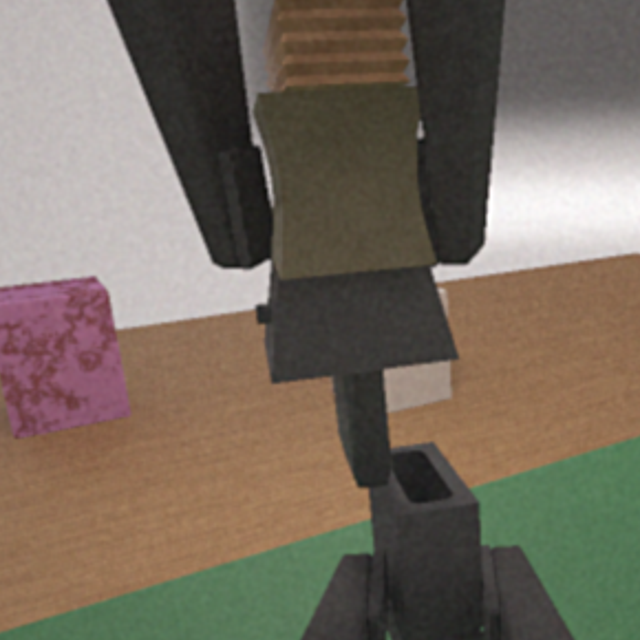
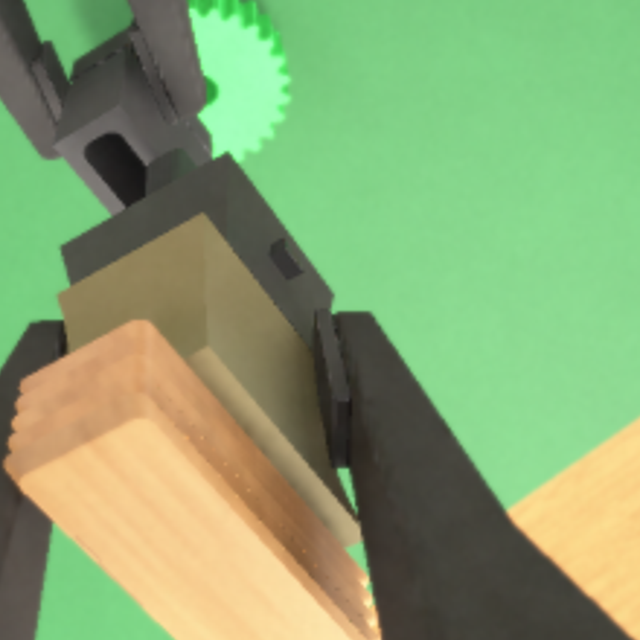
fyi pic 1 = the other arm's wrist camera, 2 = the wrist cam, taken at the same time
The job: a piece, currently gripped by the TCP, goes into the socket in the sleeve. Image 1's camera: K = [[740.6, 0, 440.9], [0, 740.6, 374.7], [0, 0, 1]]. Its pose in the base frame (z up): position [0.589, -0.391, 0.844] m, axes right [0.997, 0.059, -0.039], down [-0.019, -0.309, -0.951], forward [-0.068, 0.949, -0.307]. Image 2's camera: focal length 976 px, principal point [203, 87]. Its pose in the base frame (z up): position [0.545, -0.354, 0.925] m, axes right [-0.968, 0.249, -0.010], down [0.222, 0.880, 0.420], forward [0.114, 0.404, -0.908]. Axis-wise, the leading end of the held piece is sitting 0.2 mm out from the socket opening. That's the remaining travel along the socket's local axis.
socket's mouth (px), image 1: [417, 474]
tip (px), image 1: [365, 467]
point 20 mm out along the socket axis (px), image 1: [409, 358]
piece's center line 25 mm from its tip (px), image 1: [351, 324]
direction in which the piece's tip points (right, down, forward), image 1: [0.06, 0.96, 0.28]
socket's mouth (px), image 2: [136, 187]
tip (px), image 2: [196, 192]
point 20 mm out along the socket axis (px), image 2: [129, 263]
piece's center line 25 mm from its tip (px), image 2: [199, 289]
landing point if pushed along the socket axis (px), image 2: [196, 191]
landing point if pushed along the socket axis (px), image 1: [365, 468]
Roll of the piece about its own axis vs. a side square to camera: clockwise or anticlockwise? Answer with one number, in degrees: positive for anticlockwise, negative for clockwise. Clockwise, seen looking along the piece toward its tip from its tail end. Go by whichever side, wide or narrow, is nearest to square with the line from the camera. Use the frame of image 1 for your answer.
+7.2
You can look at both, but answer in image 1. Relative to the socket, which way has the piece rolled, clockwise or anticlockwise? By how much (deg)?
0.5° clockwise
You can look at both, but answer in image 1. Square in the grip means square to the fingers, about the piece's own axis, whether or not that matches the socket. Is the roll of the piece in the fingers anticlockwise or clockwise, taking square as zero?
anticlockwise
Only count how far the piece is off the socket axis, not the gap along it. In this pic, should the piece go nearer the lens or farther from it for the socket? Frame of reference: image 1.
Nearer
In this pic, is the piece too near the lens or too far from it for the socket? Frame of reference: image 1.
Too far
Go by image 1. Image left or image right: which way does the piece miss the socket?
Image left
